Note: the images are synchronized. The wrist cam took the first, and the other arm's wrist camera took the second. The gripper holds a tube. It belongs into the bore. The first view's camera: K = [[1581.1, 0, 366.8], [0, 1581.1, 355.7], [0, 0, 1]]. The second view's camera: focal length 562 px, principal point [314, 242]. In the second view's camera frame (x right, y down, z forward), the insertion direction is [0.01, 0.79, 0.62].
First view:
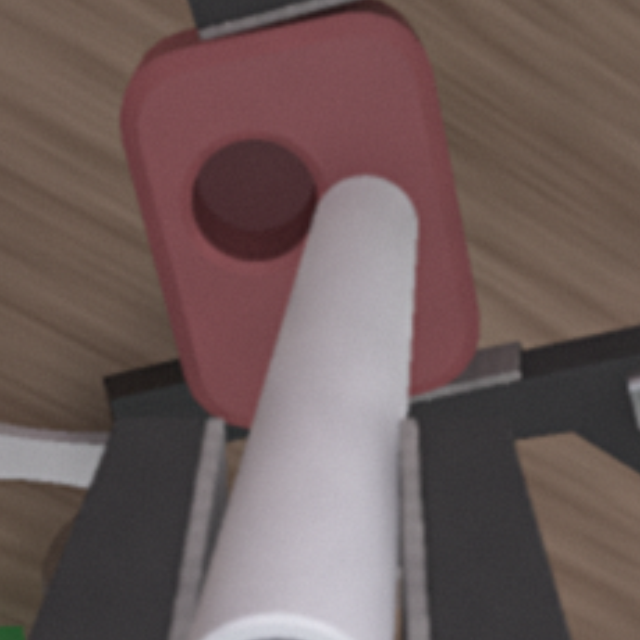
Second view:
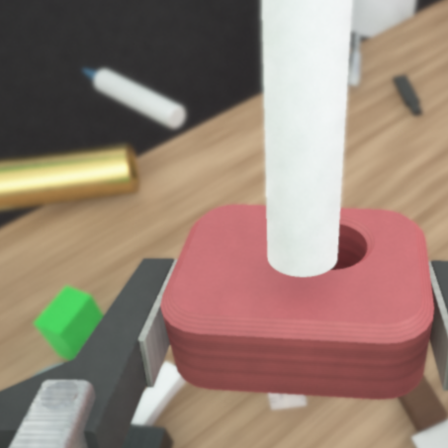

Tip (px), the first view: [365, 226]
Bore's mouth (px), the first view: [254, 204]
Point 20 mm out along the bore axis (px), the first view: [252, 255]
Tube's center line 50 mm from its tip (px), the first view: [337, 386]
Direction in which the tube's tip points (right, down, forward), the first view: [0.04, -0.34, 0.94]
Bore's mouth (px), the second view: [329, 240]
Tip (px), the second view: [302, 256]
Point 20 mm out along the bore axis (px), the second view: [329, 144]
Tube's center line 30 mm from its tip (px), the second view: [305, 73]
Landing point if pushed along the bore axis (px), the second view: [303, 281]
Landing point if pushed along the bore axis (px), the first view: [362, 213]
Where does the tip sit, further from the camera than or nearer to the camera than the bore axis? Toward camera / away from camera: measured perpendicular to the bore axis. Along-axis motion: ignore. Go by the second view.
Nearer
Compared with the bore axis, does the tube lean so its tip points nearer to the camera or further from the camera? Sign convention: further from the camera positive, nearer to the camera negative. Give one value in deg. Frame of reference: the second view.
-5.4
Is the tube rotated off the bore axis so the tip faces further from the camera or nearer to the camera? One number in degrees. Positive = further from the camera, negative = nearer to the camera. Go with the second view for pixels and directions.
-5.4
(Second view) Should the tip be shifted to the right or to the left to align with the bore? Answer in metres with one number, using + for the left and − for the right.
-0.0047
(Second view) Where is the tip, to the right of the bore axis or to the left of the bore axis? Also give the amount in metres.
Left, 0.0047 m
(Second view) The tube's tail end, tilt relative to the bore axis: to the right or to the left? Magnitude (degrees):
Right, 2.3°
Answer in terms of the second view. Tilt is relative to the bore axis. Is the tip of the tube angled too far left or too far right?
Too far left
